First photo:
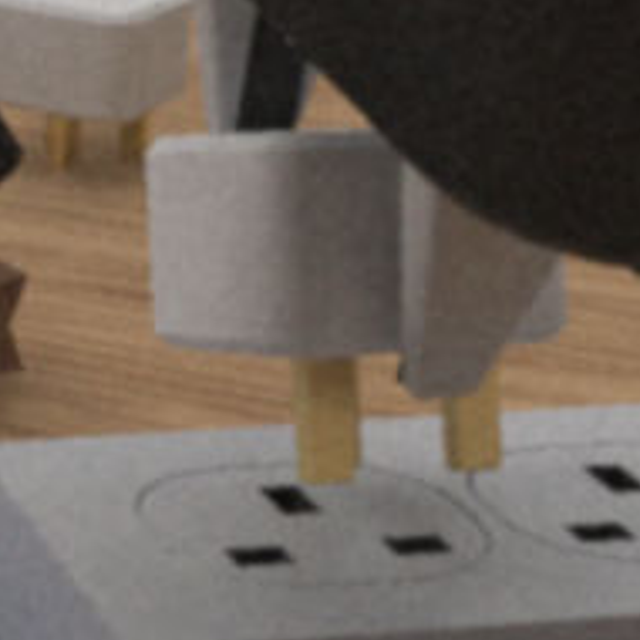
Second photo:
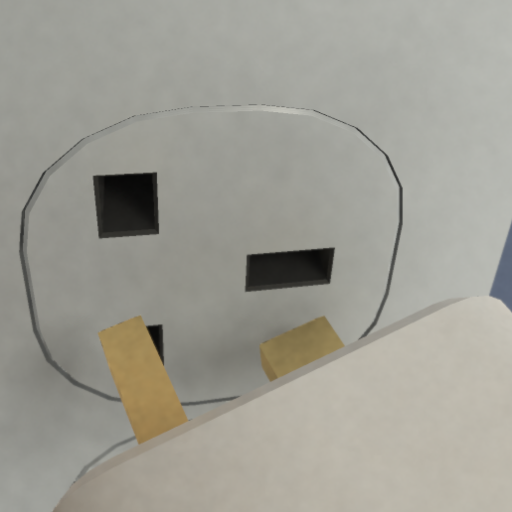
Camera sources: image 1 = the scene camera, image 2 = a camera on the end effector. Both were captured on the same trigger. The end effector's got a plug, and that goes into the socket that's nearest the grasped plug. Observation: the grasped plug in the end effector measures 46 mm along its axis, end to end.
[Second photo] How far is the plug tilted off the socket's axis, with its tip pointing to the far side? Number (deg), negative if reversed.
-2
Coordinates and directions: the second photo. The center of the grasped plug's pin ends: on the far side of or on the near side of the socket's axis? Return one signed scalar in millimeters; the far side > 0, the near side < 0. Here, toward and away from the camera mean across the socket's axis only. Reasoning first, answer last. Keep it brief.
The second photo: tip at [229, 366], socket at [222, 275]
The first photo: tip at [363, 469], socket at [311, 521]
Let g be the gap along the axis, d the offset away from the second photo's camera, and s the offset to the right in the second photo
s ≈ -0.6 mm
In the second photo it looks 9.8 mm out along the axis: 0.72 g + 0.69 d = 9.8
In the first photo it looks 6.3 mm across the axis (right is positive): 0.87 d - 0.5 s = 6.3
Solving: g = 7.0 mm, d = 6.9 mm
=> 6.9
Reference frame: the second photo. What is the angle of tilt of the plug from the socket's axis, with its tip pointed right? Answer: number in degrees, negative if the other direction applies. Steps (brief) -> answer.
Tip at [229, 366]
10 mm back along its center line: [267, 440]
If it were straight, that would be at [239, 448]
The difference has a component of 29.2 px right
At about 10.28 px/mm, that's 29.2 / 10.28 = 2.8 mm
Its tail end leans asin(2.8 / 10) = 16° that way, so its tip points left
=> -16
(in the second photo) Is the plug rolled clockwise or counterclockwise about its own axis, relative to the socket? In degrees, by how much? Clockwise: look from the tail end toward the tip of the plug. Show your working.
Across its tip, its midline runs from [124, 414] to [322, 323]
Matched to the socket, that would run from [122, 406] to [322, 332]
So it's rolled about 7° counterclockwise
=> counterclockwise, 7 degrees
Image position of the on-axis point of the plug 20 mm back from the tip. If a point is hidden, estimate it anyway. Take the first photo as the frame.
[355, 319]
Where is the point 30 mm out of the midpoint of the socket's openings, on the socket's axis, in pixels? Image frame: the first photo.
[326, 309]
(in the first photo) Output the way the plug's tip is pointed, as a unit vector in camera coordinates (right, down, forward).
[0.04, 1.00, -0.04]
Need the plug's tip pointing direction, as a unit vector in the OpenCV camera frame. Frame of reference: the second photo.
[-0.51, -0.55, 0.66]
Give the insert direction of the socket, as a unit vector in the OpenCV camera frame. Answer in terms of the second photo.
[-0.25, -0.59, 0.77]
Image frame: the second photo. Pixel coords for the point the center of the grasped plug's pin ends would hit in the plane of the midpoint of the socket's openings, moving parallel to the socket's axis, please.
[222, 318]
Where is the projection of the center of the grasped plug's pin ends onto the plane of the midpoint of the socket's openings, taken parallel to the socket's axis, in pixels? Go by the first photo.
[359, 517]
